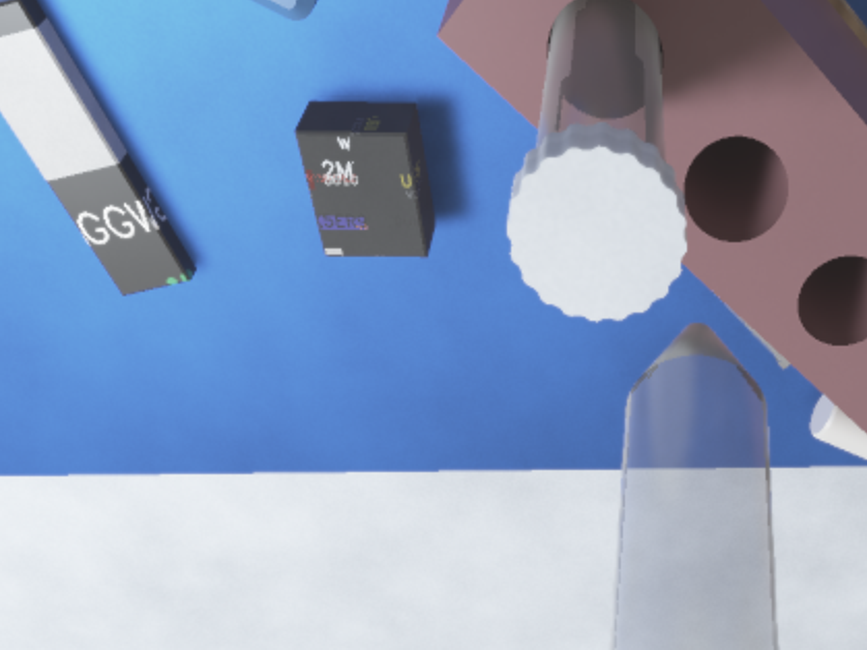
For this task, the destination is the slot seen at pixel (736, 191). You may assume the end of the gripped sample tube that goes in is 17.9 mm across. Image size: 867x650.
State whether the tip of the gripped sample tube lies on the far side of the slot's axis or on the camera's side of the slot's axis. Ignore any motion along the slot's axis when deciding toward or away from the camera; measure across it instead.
Camera's side
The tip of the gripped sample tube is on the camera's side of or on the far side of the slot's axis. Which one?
Camera's side
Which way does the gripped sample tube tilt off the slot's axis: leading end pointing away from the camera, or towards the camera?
Towards
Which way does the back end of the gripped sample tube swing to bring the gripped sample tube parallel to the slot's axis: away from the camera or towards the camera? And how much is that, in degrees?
Towards, 4.7°
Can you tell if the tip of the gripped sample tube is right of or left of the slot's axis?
Left
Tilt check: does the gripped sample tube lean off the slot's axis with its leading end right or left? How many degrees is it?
Right, 3.2°
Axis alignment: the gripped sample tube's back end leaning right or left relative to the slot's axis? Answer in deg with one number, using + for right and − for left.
-3.2
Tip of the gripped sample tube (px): [697, 336]
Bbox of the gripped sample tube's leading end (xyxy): [681, 322, 714, 350]
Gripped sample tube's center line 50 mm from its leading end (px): [694, 618]
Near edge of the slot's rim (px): [731, 136]
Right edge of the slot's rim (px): [788, 184]
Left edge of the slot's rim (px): [684, 197]
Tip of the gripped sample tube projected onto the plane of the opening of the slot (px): [683, 148]
